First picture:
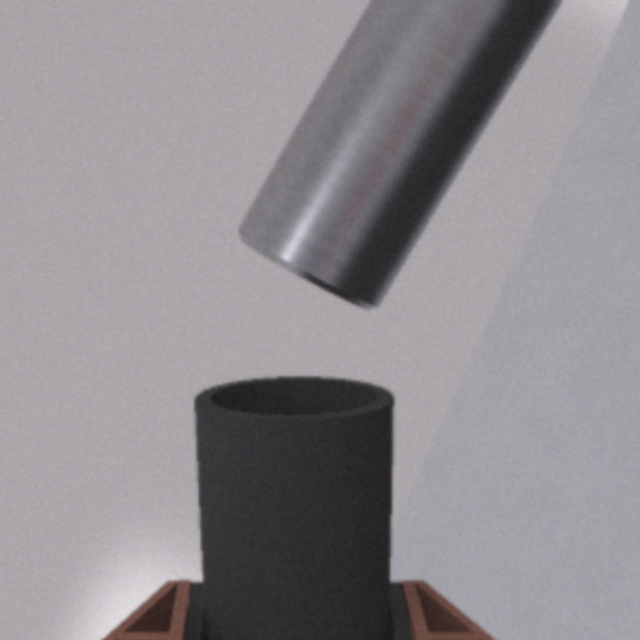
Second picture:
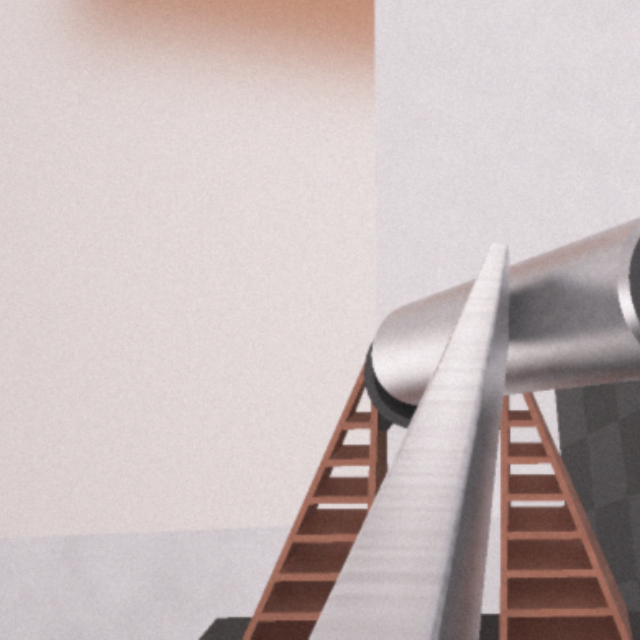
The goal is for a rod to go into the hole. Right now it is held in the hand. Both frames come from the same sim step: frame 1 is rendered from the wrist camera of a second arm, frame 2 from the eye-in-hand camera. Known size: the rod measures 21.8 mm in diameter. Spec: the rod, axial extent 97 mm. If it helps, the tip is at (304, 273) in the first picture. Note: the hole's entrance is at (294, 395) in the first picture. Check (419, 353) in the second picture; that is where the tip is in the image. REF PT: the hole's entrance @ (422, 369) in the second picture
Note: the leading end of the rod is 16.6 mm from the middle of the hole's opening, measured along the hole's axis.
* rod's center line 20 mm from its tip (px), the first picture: (378, 147)
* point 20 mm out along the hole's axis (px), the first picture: (291, 251)
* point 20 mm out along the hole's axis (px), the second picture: (408, 362)
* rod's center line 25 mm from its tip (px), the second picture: (466, 341)
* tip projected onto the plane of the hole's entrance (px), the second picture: (430, 359)
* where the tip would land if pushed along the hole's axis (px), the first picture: (306, 392)
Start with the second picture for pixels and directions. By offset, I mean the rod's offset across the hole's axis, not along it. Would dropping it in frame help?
Yes
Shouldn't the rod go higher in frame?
No
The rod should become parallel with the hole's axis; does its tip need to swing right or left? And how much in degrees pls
30 degrees right
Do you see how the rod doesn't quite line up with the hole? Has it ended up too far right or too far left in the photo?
It's ended up too far right.
